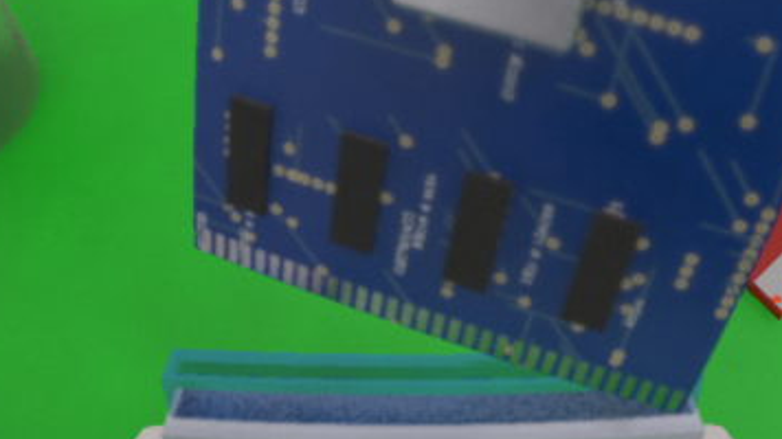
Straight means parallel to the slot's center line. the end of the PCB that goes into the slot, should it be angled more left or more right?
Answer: right
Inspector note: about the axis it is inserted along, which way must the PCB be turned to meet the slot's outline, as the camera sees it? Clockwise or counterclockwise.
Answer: counterclockwise
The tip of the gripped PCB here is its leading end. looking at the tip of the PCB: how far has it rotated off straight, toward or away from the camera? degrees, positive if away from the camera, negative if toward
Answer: +6°
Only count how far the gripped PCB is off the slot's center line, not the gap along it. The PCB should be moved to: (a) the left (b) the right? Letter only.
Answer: b
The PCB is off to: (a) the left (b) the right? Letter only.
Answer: a
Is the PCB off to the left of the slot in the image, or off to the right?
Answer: It's off to the left.
